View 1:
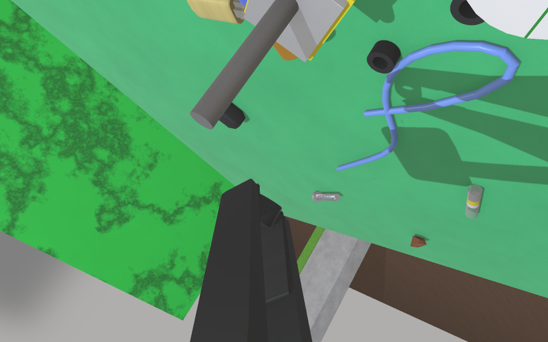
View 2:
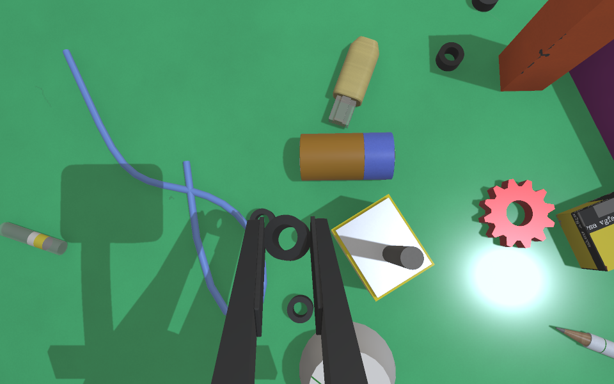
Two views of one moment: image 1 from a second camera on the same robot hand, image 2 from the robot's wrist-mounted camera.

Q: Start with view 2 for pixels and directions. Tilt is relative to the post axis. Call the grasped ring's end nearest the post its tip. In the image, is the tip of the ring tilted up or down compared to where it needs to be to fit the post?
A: down
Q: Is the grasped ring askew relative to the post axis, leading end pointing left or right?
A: Right
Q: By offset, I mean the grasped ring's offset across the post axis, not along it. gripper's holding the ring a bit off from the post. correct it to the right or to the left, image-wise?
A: to the right
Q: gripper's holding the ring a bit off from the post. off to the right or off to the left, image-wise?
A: to the left
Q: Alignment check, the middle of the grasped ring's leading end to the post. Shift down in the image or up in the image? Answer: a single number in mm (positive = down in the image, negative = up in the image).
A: 6.2
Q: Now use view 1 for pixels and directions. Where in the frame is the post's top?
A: (201,120)
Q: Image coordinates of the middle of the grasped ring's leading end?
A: (265,198)
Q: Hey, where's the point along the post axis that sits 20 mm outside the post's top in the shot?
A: (159,177)
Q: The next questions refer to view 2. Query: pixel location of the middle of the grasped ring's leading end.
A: (290,239)
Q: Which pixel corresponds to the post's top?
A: (412,258)
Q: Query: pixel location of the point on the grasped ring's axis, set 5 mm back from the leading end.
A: (287,238)
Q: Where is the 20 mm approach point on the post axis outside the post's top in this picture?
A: (425,260)
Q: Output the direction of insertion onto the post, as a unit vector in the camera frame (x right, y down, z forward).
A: [0.06, 0.12, 0.99]
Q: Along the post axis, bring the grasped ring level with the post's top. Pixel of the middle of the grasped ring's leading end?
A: (291,239)
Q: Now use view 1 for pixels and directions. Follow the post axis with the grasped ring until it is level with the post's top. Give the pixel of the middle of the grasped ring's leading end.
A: (268,192)
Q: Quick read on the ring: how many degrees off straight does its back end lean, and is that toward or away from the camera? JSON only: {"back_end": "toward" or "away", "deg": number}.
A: {"back_end": "away", "deg": 7.3}
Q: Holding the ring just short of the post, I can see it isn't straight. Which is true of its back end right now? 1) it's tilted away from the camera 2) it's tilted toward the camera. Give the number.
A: 1
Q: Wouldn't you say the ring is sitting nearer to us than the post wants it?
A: No
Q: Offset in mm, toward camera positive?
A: -26.9 mm
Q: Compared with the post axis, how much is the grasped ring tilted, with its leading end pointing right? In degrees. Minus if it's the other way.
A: -3.3
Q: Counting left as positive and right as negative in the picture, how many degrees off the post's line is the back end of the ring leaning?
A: -3.3°
